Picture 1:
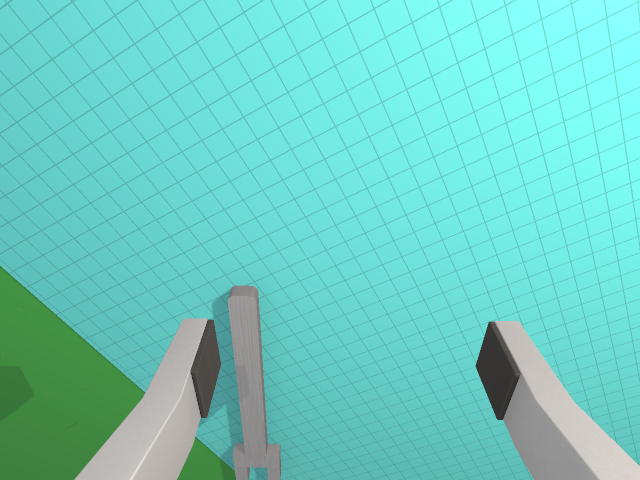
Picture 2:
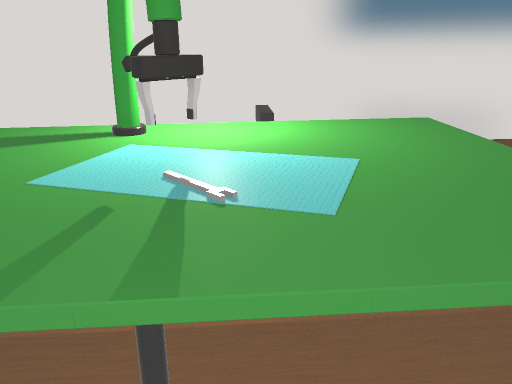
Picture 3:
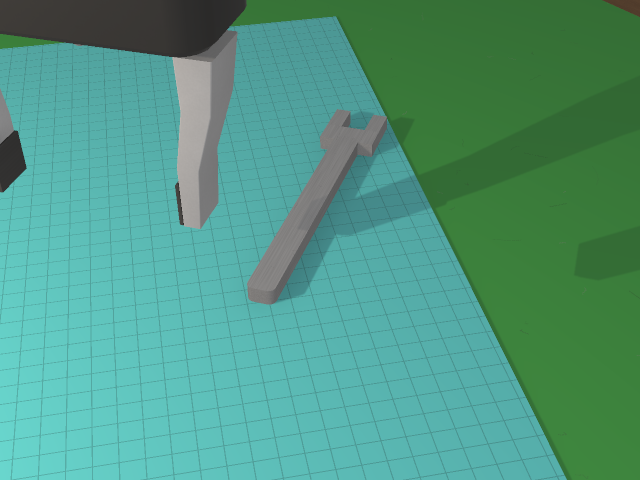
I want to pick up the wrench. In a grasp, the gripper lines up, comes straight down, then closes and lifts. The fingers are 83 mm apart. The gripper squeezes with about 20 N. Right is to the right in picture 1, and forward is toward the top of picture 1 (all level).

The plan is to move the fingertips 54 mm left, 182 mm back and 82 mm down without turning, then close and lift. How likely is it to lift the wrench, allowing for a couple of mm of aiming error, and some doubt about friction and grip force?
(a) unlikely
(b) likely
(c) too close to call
b

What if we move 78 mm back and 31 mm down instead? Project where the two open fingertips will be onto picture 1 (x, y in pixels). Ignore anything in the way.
(252, 411) and (426, 412)

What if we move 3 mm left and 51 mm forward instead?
(179, 194) and (511, 197)

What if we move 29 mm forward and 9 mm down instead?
(211, 251) and (491, 253)

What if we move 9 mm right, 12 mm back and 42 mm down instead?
(264, 289) and (463, 291)

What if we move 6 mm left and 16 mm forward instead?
(191, 303) and (473, 305)

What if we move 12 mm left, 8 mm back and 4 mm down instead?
(188, 352) and (437, 354)

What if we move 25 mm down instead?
(232, 291) and (458, 293)
